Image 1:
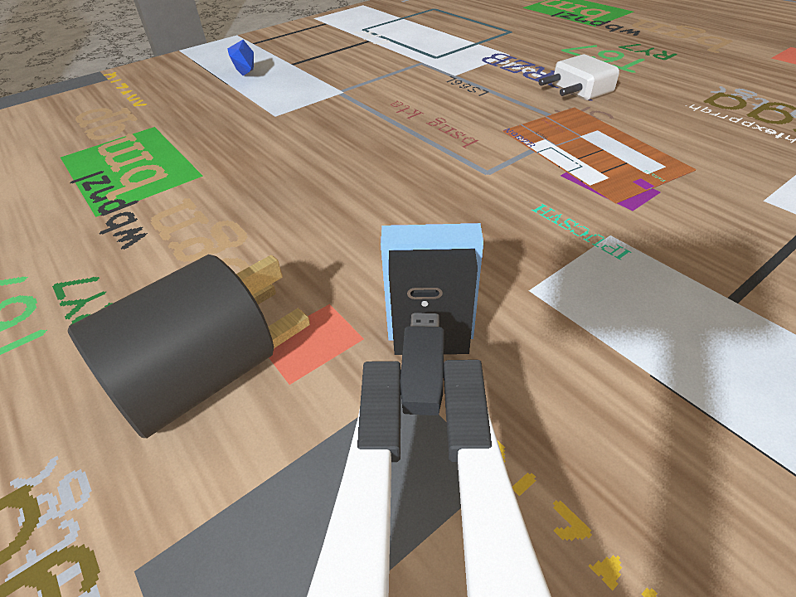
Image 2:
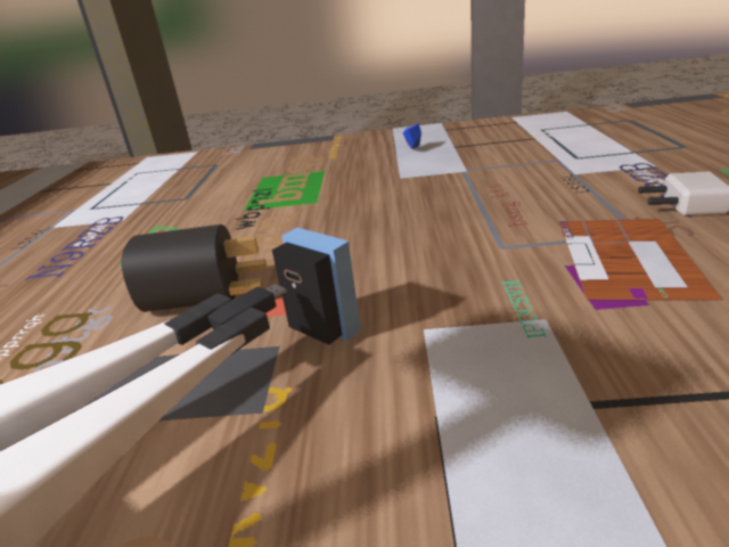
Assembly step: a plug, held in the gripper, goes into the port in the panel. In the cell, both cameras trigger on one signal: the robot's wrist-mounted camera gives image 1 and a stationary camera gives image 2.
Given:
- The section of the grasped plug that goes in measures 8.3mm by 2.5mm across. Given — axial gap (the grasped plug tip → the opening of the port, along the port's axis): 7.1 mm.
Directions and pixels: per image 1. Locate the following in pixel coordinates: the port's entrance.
(424, 293)
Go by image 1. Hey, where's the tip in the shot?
(425, 315)
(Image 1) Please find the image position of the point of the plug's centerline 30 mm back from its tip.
(420, 404)
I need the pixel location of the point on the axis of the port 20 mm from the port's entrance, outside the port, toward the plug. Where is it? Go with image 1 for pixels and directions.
(426, 344)
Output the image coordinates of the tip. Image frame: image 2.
(281, 288)
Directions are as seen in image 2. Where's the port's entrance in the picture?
(292, 276)
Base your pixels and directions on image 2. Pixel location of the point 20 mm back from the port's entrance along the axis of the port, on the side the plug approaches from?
(255, 298)
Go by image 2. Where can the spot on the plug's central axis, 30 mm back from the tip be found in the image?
(218, 324)
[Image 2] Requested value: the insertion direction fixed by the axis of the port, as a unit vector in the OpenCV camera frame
[0.64, -0.43, 0.64]
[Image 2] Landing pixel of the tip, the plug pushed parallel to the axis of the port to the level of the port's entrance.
(293, 280)
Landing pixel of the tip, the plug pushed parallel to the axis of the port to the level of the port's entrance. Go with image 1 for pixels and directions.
(424, 298)
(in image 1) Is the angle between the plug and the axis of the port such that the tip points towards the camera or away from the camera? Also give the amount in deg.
Towards, 1 degree
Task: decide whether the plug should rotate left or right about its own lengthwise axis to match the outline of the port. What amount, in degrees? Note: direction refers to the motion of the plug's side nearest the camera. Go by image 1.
Right, 1 degree
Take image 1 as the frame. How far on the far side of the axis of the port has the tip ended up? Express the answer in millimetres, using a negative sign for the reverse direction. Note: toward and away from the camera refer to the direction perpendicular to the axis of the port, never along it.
+2.2
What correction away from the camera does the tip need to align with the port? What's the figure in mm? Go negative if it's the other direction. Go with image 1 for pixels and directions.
-2.2
